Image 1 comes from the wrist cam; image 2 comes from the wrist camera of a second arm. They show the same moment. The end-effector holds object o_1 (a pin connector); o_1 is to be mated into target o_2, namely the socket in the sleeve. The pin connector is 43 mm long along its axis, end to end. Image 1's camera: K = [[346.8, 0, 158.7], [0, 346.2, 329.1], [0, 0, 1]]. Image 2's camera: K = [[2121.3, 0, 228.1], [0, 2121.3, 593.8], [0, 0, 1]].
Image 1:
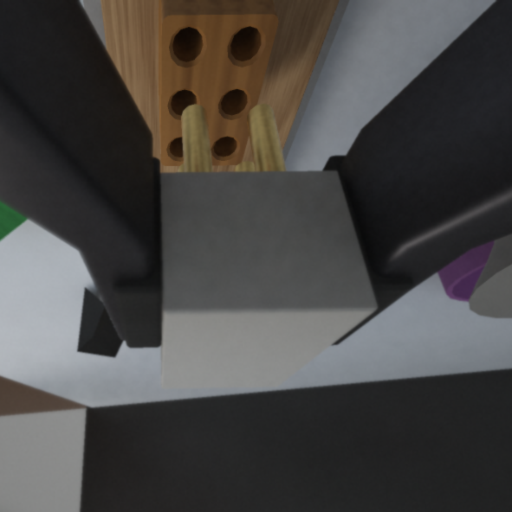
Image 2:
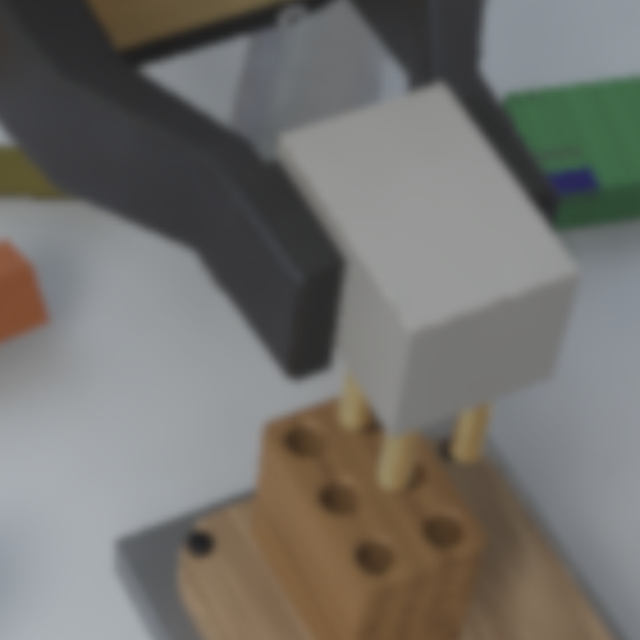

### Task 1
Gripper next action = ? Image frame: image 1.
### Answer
It's lined up and straight, so guide it straight in.
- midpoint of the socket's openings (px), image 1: (209, 104)
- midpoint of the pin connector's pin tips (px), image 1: (216, 170)
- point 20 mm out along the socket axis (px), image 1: (216, 166)
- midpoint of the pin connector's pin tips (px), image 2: (390, 402)
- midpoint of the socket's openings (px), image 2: (373, 482)
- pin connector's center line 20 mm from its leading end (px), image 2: (407, 314)
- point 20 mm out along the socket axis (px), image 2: (388, 404)
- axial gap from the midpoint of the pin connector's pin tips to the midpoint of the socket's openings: 20.8 mm
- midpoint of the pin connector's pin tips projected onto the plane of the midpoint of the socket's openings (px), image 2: (375, 484)
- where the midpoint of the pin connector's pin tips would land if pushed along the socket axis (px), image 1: (209, 106)
